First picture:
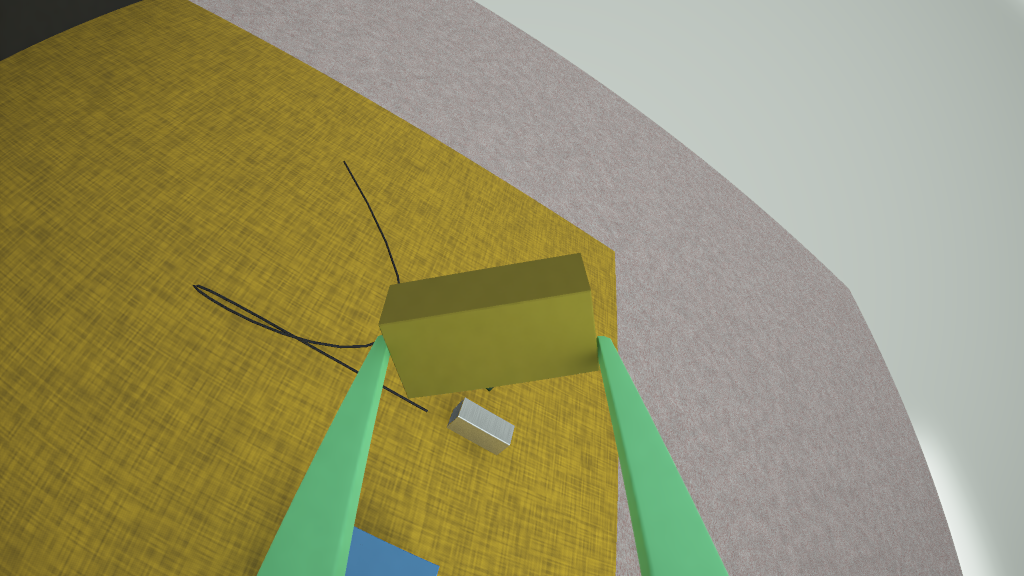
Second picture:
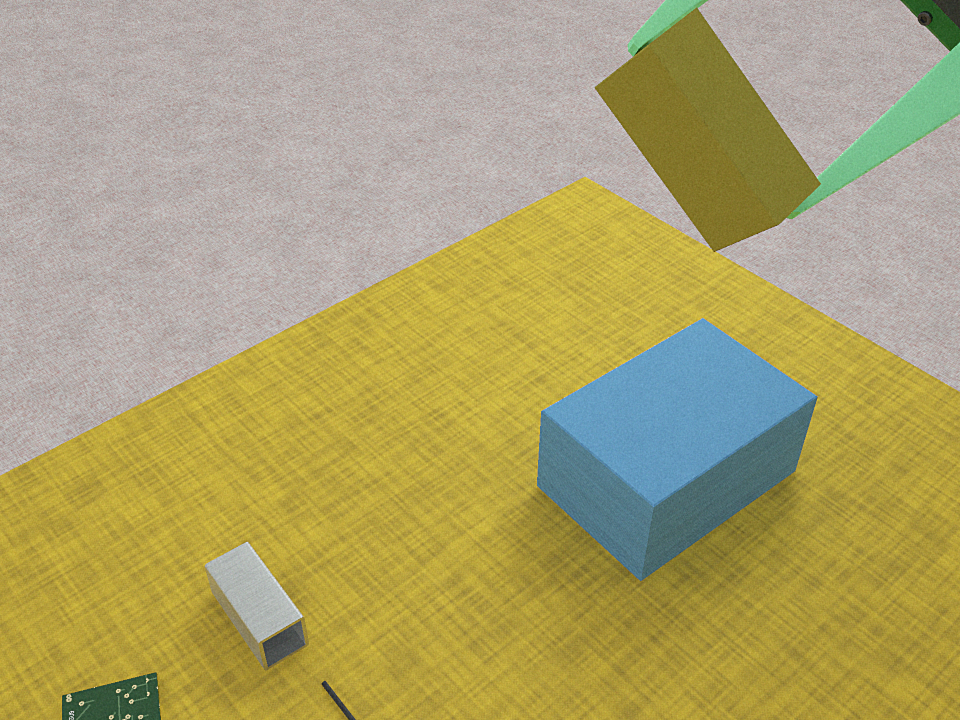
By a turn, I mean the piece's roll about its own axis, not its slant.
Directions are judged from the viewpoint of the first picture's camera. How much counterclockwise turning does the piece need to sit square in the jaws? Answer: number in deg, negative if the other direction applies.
-11.6

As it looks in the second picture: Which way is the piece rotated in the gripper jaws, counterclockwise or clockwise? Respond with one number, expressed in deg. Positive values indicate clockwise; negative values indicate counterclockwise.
11.6

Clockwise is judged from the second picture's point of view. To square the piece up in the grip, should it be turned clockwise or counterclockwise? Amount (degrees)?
11.6 degrees counterclockwise

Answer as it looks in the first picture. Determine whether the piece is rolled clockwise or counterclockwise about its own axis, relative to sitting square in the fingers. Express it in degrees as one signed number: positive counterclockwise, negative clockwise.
11.6
